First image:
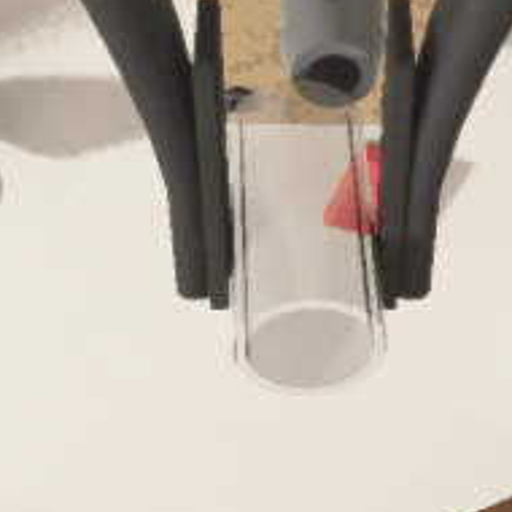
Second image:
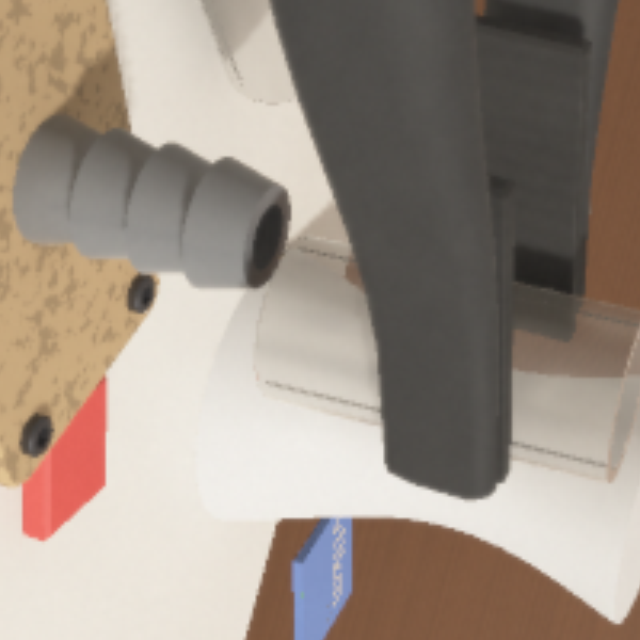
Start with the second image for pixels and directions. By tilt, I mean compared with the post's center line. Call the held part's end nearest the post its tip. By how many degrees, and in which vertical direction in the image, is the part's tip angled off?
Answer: 2.2° down
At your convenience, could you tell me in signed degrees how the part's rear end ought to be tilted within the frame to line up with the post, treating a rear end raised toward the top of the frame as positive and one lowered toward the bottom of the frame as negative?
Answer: -2.2°
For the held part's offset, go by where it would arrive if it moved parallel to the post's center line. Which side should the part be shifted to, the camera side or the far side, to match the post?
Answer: The camera side, 1 mm.
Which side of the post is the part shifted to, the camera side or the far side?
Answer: The far side, 1 mm.
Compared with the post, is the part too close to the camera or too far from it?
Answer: Too far
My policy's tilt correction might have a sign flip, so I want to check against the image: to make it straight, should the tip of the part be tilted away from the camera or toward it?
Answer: The tip should be tilted away from the camera.
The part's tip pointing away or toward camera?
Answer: toward
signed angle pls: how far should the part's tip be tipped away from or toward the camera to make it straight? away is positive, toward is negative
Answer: +1.8°
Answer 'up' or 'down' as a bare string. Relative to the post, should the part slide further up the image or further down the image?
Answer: up
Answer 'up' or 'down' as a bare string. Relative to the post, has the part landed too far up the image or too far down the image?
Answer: down
